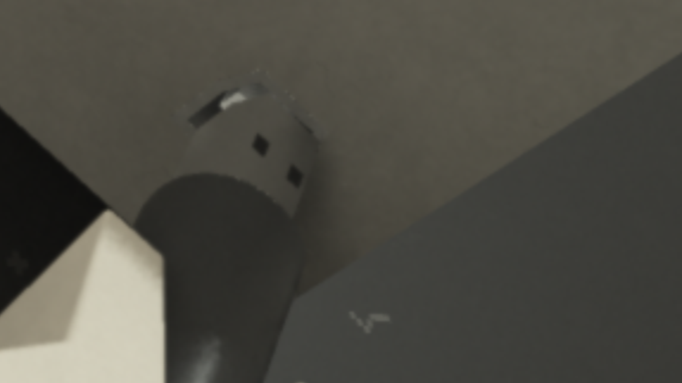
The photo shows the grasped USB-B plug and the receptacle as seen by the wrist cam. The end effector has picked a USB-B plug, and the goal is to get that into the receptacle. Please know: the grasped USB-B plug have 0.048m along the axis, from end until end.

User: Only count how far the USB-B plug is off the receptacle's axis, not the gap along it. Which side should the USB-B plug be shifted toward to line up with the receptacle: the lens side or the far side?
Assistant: the far side
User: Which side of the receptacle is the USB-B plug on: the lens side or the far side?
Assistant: the lens side
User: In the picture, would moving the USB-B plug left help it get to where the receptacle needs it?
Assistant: Yes
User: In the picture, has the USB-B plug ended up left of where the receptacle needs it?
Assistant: No
